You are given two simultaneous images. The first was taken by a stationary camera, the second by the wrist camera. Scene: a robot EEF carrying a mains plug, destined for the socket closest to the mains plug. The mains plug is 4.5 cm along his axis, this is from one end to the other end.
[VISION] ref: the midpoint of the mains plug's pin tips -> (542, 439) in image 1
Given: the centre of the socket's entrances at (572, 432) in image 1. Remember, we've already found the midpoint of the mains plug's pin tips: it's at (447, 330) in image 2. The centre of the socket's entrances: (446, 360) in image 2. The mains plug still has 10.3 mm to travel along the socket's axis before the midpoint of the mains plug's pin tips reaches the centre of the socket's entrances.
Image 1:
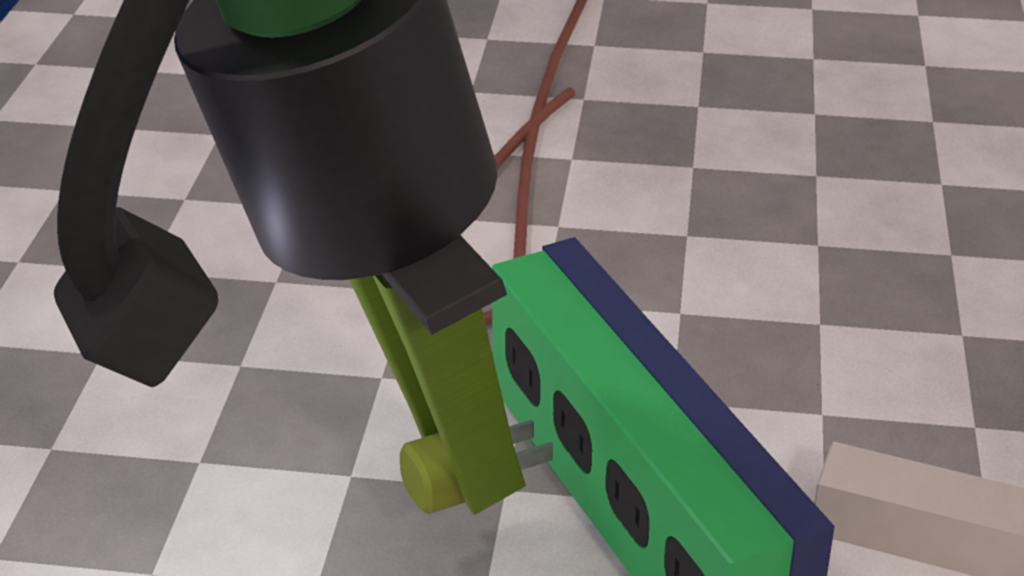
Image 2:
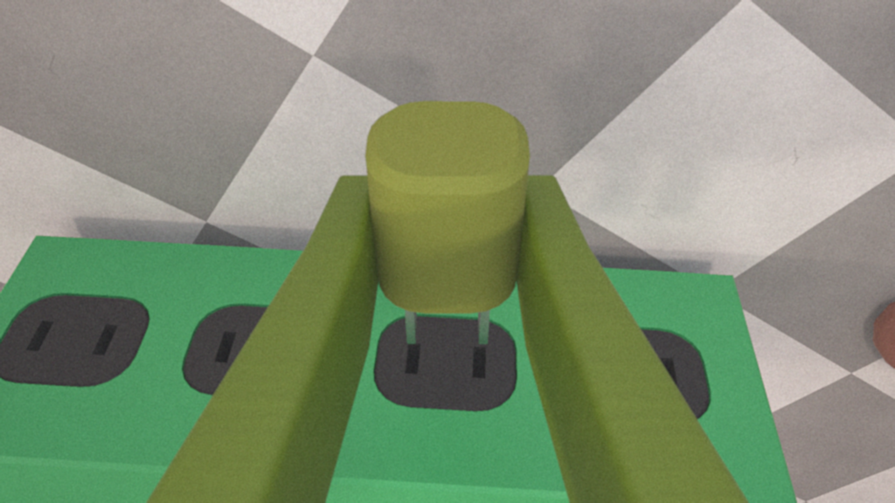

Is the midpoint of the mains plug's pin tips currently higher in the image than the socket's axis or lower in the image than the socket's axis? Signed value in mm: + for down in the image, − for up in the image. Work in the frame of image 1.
-0.6
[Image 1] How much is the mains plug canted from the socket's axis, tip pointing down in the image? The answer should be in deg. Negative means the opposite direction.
+1
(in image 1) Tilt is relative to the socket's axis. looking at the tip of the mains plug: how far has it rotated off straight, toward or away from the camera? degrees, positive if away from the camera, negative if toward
+2°
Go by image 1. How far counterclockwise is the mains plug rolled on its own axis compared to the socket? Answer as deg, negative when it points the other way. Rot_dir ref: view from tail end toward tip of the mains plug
+3
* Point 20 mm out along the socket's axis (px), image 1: (514, 450)
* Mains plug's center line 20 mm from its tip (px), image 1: (485, 457)
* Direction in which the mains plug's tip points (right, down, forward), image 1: [0.89, -0.24, 0.38]
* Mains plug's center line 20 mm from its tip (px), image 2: (447, 257)
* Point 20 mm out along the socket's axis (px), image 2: (448, 291)
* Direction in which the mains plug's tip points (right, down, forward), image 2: [0.00, 0.66, 0.75]
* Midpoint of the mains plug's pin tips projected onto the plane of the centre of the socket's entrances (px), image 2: (446, 363)
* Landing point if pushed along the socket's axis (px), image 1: (572, 430)
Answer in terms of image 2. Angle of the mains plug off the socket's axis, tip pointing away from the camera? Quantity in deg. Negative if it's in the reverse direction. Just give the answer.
+2
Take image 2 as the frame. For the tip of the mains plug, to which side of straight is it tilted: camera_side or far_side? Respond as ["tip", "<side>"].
["tip", "far_side"]
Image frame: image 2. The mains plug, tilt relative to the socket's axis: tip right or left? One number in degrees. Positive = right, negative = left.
+1
